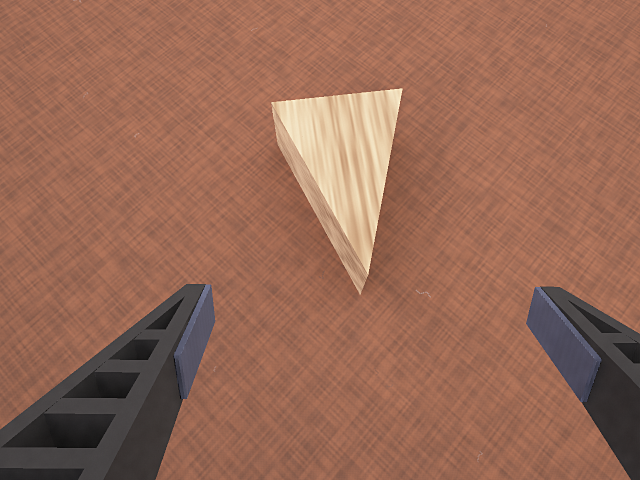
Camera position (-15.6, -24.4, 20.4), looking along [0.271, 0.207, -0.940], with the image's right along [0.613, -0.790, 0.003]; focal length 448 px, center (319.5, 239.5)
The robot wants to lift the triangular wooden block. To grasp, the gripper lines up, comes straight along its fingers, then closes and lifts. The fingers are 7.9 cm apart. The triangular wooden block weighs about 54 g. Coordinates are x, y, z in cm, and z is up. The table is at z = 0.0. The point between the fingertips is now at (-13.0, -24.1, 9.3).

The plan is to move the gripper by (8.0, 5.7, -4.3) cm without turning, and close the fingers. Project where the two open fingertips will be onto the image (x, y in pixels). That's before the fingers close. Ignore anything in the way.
(265, 90) and (455, 92)

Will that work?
No

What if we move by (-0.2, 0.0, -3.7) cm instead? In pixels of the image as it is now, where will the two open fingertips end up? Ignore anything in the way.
(235, 330) and (477, 332)

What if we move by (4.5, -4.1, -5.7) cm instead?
(409, 306) and (618, 308)

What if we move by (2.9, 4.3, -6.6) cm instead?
(219, 220) and (405, 222)

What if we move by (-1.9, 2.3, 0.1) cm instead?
(91, 306) and (410, 309)
